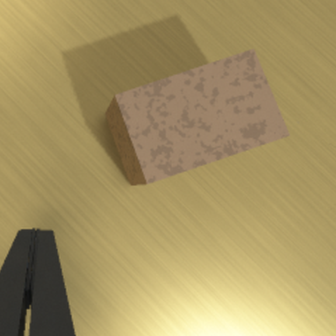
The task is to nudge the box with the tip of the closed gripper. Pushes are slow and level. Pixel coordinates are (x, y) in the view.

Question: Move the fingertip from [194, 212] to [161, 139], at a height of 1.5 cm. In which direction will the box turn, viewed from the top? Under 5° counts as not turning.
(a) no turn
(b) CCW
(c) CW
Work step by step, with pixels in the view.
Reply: In the view, it goes mostly up.
The center of mass is at [186, 123]. Projected to the push's height, it's at [182, 125].
The push's line passes left of the center of mass.
Pushing up, left of the center of mass, turns it clockwise.
Answer: c
